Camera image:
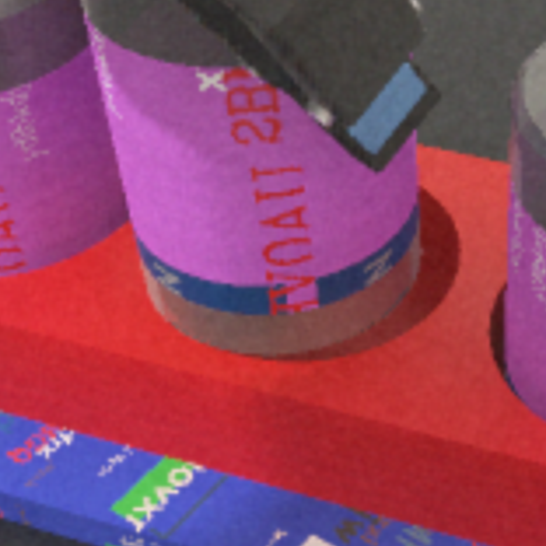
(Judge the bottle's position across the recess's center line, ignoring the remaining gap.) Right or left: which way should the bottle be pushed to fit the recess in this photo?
It should be pushed to the right.
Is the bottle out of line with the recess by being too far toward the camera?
Yes
